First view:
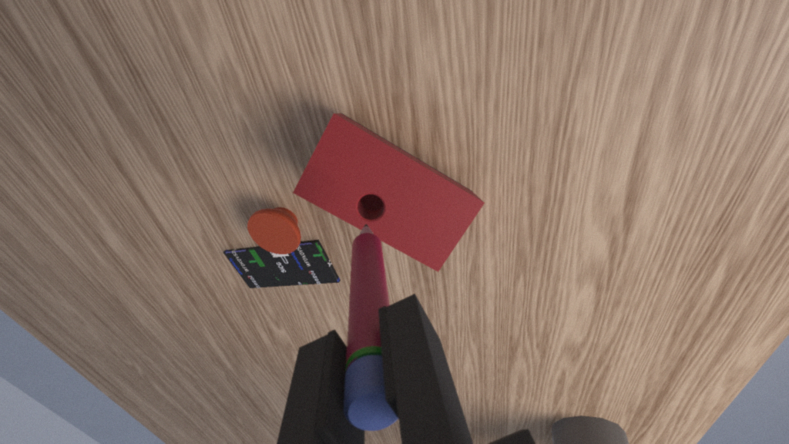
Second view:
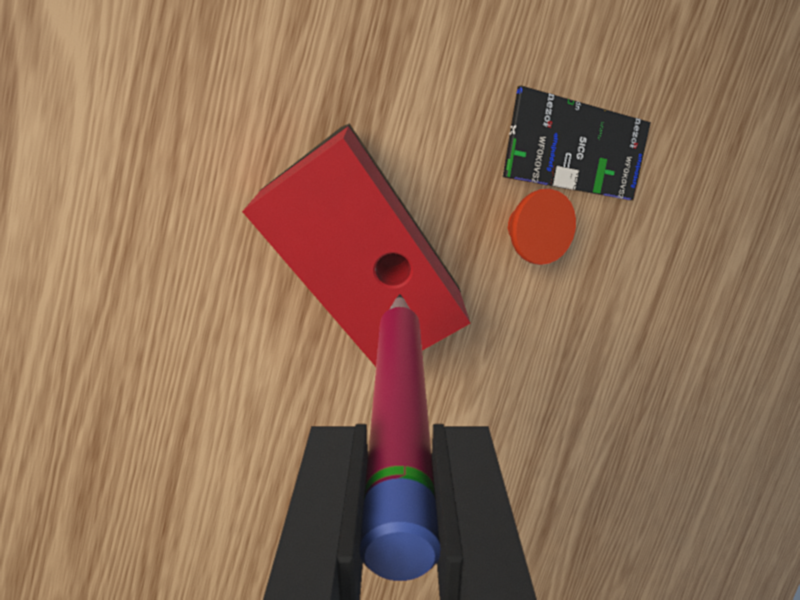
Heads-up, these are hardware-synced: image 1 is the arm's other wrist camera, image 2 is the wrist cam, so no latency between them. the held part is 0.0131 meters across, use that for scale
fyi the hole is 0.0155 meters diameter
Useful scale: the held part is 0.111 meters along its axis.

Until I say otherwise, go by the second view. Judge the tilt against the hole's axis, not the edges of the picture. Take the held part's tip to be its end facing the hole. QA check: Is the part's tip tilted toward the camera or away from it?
The tip is tilted 6° away from the camera.
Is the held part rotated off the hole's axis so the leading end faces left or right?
Right
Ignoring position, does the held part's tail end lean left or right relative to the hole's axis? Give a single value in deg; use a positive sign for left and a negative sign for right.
2
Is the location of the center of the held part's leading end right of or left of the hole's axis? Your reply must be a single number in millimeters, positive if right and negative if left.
2
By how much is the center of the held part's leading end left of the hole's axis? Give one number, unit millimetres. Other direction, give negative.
-2
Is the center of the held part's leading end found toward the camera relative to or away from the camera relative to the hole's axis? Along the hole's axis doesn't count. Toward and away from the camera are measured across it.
Toward
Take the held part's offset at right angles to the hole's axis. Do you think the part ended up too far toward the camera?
Yes
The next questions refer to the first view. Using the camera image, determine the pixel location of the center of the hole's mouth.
x=370, y=207
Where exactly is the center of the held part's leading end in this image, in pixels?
x=366, y=225
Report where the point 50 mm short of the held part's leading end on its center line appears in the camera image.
x=368, y=273
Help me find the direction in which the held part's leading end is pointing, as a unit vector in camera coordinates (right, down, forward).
[-0.09, -0.35, 0.93]
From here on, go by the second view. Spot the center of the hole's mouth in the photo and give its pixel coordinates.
x=393, y=270
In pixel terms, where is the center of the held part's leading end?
x=399, y=295
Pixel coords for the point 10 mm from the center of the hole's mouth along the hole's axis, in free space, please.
x=393, y=280
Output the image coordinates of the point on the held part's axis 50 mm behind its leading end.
x=399, y=362
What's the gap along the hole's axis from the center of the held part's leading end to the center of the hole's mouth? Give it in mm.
27 mm
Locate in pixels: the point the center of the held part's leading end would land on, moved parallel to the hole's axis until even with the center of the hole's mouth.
x=397, y=267
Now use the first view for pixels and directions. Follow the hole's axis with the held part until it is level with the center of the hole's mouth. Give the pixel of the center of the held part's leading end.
x=368, y=211
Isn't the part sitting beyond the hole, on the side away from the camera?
Yes
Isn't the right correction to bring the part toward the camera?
Yes
